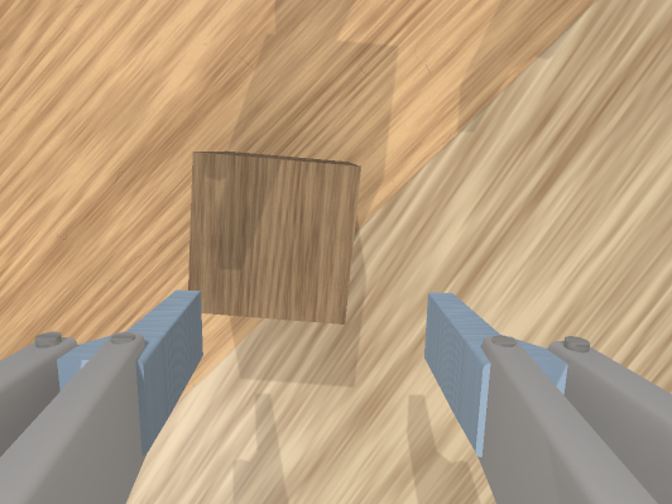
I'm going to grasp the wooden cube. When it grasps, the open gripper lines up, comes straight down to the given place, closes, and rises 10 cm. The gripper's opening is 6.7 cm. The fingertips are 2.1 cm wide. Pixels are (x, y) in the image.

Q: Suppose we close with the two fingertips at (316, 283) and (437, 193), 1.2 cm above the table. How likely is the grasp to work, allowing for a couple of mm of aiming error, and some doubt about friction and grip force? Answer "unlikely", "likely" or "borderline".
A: unlikely
